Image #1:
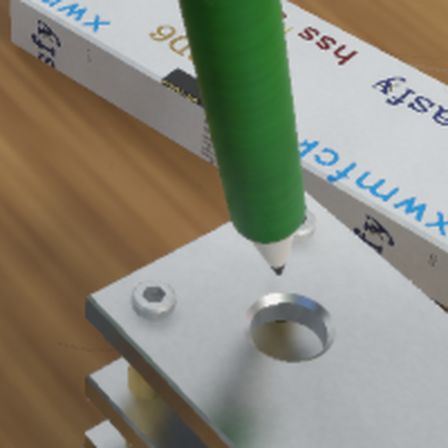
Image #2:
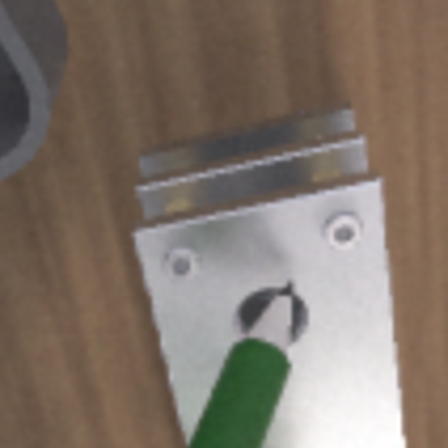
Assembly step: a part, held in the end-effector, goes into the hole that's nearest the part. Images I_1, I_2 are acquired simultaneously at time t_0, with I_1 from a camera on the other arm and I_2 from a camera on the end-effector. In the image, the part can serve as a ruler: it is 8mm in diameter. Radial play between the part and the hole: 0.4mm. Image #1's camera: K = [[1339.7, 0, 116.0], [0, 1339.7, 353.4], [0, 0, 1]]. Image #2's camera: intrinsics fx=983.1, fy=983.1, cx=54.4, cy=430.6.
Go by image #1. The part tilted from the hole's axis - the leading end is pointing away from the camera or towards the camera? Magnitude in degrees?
away, 20°
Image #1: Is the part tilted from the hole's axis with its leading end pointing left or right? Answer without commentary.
right
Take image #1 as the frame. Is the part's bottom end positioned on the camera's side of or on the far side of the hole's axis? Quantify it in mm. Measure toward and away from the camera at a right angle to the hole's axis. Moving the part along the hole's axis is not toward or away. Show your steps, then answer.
Image #1: leading end at (279, 272), hole at (289, 327)
Image #2: leading end at (291, 283), hole at (270, 320)
Let g be the gap along the axis, d the offset away from image #1's camera, and s the offset to the right in image #1
s ≈ -2.2 mm
In image #1 it looks 5.9 mm out along the axis: 0.66 g + 0.75 d + 0.01 s = 5.9
In image #2 it looks -4.4 mm out along the axis: 0.52 g - 0.58 d + 0.63 s = -4.4
Solving: g = 1.5 mm, d = 6.6 mm
=> far side, 6.6 mm
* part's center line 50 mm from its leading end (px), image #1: (232, 15)
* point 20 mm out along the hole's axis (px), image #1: (313, 197)
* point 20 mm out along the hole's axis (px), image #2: (283, 402)
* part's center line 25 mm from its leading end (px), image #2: (238, 413)
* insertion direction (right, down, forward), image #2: [0.10, -0.60, 0.79]
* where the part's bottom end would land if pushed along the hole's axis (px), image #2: (290, 277)
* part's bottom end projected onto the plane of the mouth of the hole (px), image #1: (277, 281)
